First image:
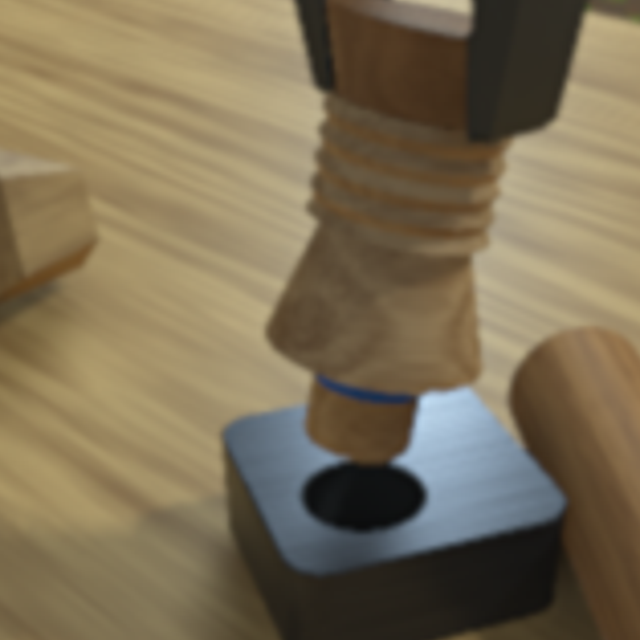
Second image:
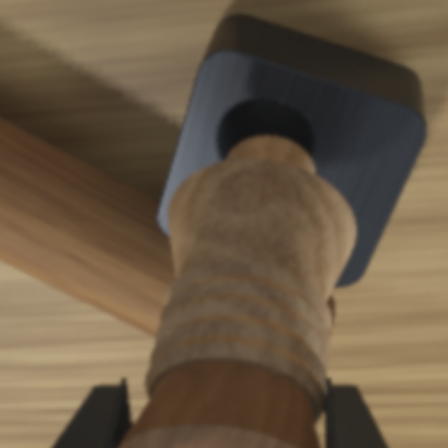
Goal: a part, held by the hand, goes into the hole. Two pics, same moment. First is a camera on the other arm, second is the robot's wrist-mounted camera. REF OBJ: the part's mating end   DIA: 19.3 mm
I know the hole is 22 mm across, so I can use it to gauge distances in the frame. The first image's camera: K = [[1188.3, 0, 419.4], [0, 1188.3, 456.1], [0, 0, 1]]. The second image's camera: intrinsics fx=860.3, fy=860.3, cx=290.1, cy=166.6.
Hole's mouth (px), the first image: [364, 494]
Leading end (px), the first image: [356, 437]
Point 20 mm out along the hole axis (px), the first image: [363, 399]
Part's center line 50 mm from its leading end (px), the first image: [410, 158]
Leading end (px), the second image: [270, 168]
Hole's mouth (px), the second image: [264, 142]
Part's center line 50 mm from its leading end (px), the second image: [239, 365]
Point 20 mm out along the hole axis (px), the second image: [254, 189]
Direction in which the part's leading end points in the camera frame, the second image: [0.09, -0.68, 0.73]
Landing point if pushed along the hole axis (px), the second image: [275, 143]
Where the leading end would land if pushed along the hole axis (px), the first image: [357, 487]
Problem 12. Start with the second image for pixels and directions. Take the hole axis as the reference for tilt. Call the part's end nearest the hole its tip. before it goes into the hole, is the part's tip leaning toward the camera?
yes
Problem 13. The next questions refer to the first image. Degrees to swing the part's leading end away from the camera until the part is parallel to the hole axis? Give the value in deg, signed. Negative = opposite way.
+7.1
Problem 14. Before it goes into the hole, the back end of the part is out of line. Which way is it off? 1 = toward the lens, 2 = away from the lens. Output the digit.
2
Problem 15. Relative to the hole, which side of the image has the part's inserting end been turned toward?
Left
